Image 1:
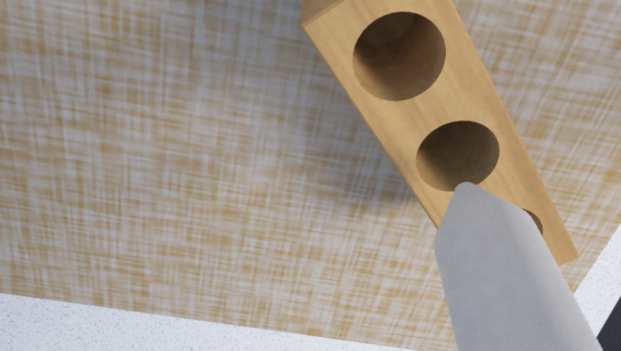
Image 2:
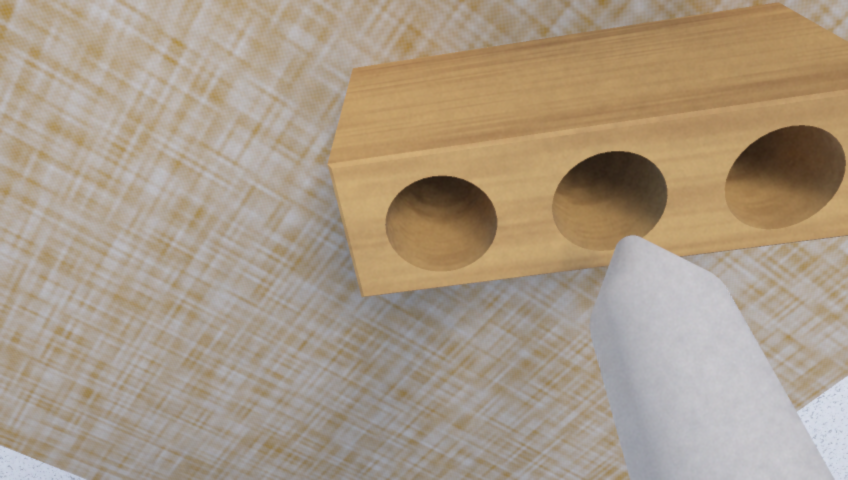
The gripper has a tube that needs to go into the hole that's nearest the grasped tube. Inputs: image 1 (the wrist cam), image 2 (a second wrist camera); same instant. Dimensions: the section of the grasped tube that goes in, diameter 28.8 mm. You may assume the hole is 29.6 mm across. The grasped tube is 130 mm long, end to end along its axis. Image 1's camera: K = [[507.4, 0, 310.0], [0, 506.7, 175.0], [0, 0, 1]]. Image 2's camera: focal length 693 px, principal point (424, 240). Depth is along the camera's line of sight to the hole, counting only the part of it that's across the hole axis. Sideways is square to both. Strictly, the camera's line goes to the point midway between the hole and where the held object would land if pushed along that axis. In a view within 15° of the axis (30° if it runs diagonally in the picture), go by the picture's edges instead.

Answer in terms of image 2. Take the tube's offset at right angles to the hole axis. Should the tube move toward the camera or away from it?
toward
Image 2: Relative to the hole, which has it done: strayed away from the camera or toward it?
away
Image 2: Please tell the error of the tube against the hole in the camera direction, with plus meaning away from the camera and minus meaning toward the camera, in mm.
+2.3 mm
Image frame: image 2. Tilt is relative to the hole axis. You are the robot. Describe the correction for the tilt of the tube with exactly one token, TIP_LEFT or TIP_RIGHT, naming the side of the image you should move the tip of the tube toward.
TIP_LEFT
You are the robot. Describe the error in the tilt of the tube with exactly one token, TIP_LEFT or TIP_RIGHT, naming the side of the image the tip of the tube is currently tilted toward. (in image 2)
TIP_RIGHT
